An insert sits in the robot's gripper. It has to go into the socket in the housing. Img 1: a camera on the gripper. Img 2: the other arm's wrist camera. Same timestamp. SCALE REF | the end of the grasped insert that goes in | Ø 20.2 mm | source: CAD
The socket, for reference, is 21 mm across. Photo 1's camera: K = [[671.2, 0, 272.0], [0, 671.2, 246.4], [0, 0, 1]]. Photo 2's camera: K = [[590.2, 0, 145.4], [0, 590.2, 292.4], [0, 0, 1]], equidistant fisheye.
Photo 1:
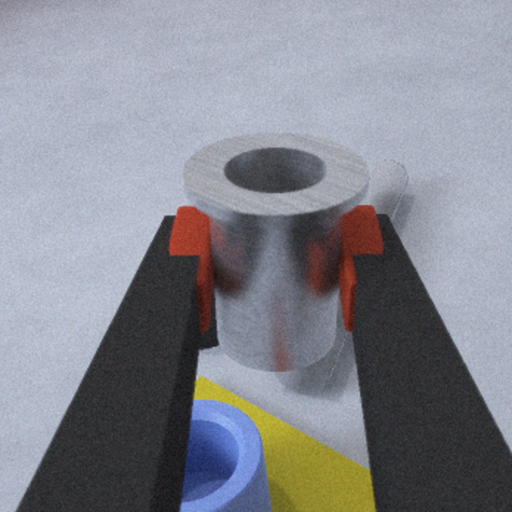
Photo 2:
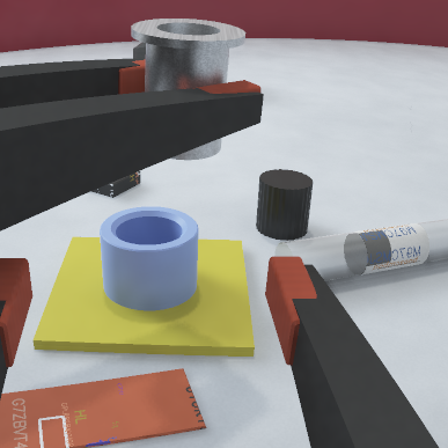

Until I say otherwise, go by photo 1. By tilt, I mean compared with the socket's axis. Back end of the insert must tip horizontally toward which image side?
Left
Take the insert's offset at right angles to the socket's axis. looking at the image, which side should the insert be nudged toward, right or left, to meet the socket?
left
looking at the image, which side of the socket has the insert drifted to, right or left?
right
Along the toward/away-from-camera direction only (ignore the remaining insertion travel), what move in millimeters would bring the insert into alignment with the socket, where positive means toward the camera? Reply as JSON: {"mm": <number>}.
{"mm": -7.5}
